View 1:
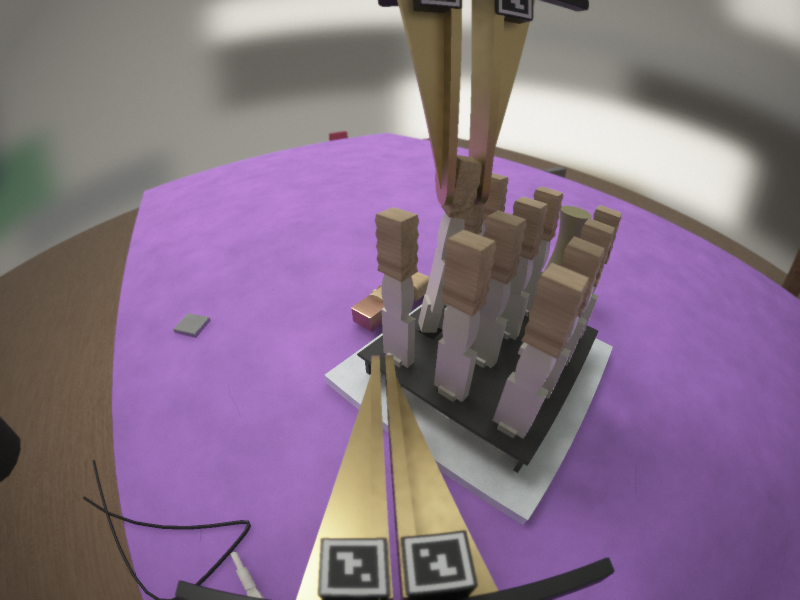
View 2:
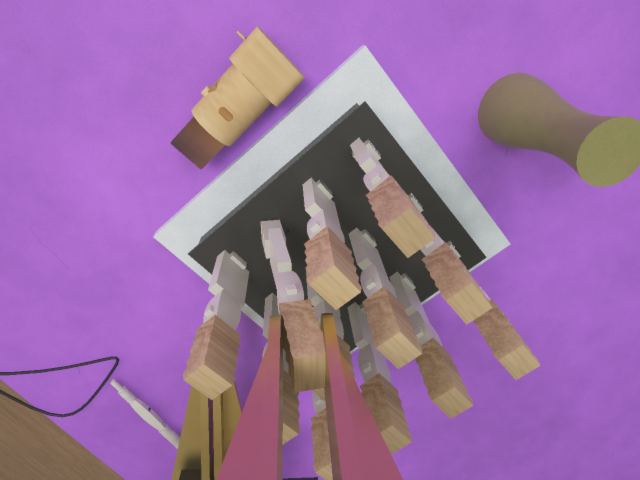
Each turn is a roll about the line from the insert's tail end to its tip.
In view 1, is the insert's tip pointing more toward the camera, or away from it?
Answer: Away
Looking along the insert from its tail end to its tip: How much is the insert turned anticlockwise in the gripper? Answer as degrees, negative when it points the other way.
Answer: 0
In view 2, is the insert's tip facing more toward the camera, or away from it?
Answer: Away
